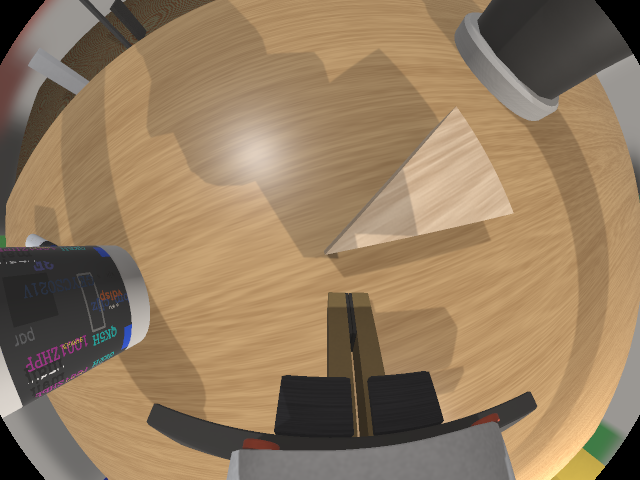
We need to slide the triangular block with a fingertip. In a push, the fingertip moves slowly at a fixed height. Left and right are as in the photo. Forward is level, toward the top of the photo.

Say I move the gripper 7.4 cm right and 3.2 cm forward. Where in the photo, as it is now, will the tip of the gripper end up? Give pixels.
(505, 219)

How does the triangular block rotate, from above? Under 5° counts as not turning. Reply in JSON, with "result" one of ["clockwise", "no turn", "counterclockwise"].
{"result": "no turn"}
